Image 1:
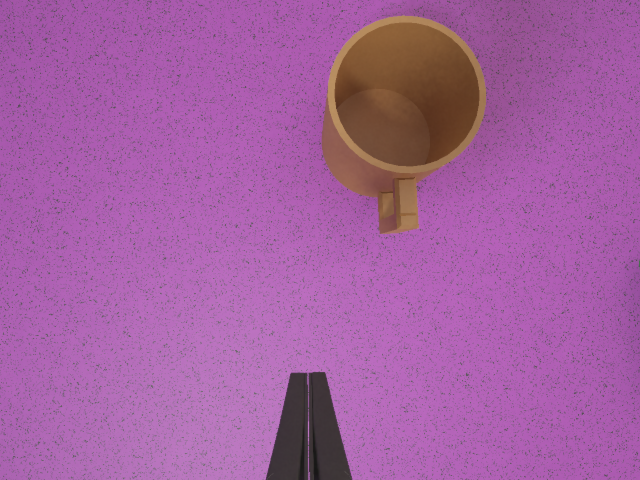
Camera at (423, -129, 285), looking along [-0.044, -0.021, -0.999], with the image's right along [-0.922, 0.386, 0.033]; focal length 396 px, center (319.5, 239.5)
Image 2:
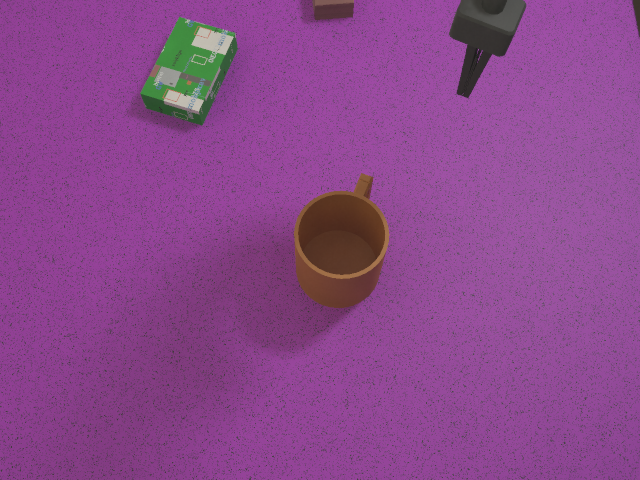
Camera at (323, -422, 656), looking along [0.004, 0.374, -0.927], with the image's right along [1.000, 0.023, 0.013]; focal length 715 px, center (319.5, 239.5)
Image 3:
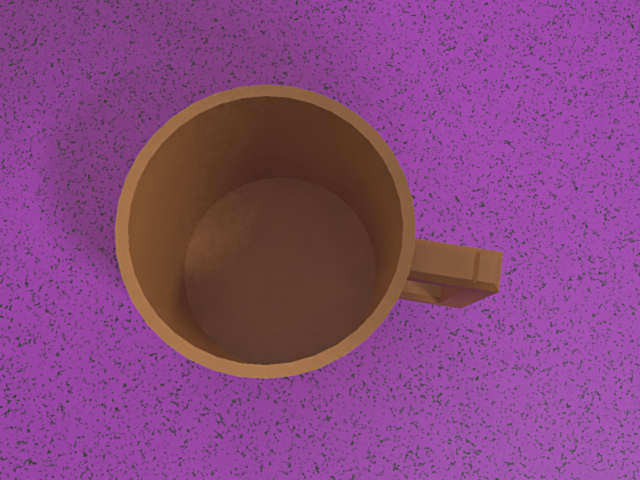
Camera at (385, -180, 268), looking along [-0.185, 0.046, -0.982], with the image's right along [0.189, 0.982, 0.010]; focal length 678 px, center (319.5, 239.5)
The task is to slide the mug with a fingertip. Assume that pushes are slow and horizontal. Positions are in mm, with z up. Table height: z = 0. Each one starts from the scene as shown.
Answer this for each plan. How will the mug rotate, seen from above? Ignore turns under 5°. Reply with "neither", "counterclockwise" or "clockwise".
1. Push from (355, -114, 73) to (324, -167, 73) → counterclockwise
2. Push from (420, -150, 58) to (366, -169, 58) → neither
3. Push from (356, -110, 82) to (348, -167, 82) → neither
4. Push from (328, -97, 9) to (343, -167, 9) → neither
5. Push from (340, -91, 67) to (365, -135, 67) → clockwise
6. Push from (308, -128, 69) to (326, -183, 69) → counterclockwise
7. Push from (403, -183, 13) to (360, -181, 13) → neither
